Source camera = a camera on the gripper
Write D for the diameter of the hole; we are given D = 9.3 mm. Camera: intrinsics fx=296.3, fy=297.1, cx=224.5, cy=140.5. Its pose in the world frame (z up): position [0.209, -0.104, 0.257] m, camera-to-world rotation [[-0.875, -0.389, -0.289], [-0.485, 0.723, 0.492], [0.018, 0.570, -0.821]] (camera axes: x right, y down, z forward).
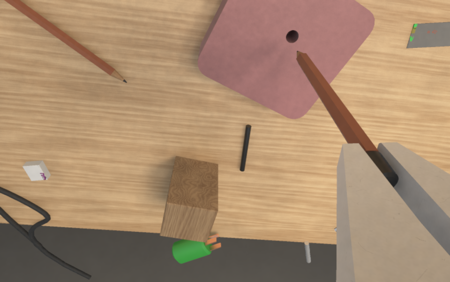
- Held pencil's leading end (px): (297, 51)
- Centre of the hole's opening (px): (292, 36)
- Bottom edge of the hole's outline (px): (291, 43)
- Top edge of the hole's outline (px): (293, 30)
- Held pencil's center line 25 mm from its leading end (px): (306, 64)
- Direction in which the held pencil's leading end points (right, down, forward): [-0.02, -0.57, 0.82]
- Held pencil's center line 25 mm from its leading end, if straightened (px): (306, 64)
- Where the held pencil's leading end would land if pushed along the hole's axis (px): (291, 42)

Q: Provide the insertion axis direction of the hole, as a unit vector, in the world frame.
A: [0.00, 0.00, -1.00]

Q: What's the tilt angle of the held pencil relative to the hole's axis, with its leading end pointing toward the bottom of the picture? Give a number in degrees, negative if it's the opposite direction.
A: 0

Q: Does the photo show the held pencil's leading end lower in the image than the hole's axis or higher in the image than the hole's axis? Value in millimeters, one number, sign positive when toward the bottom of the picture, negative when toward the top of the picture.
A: 3.9

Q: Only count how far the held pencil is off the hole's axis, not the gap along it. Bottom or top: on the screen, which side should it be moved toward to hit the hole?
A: top

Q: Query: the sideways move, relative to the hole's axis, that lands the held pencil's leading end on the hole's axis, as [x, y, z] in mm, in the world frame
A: [1.5, -3.6, 0.0]

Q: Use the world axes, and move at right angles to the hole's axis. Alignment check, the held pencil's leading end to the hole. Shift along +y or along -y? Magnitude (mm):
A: -y, 3.6 mm

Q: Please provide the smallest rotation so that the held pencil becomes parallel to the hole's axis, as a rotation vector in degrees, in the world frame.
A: [0, 0, 0]
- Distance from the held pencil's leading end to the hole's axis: 3.9 mm
